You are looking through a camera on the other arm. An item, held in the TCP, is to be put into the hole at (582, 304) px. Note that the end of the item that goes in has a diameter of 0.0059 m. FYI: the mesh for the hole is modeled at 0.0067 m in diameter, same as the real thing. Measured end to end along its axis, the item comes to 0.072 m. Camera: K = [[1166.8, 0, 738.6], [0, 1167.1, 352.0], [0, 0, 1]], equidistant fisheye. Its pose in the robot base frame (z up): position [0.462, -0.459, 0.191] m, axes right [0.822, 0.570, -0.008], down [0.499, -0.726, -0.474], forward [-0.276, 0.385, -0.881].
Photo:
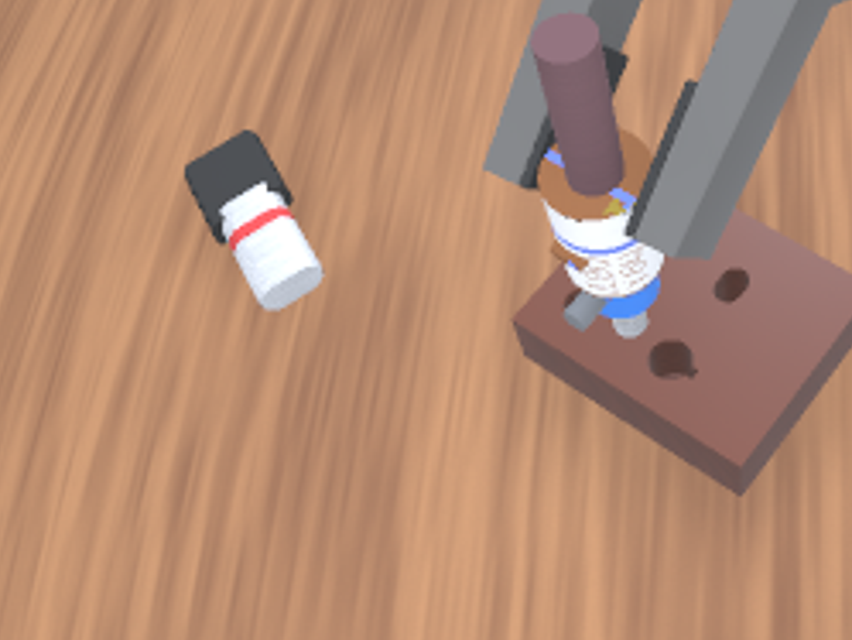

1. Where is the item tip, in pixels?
(630, 323)

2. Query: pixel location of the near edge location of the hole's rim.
(585, 320)

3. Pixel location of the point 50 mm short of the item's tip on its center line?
(589, 147)

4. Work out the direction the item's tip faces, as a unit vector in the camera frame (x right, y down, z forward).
[0.03, 0.46, 0.89]

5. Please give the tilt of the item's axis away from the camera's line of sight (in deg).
29°

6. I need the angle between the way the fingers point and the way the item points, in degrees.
55°

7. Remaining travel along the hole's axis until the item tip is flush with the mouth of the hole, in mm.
2.9 mm

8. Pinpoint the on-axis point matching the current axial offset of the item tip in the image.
(580, 296)

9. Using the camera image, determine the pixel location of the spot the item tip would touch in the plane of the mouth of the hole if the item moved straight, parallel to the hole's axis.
(632, 331)

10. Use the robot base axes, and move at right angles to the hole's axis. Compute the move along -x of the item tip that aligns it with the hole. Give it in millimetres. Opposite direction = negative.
+10.7

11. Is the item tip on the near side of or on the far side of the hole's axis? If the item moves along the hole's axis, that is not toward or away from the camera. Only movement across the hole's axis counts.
near side

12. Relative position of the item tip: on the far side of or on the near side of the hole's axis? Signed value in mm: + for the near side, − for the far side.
+7.5

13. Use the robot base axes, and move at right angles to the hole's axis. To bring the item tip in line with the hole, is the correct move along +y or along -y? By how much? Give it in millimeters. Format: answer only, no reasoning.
-y, 0.7 mm

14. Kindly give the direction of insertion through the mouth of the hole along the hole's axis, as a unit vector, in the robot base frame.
[0.00, 0.00, -1.00]

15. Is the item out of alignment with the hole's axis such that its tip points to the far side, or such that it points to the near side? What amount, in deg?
far side, 1°

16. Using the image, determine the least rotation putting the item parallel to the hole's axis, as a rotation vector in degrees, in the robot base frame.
[-2, 1, 0]

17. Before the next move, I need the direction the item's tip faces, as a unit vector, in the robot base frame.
[0.01, 0.03, -1.00]
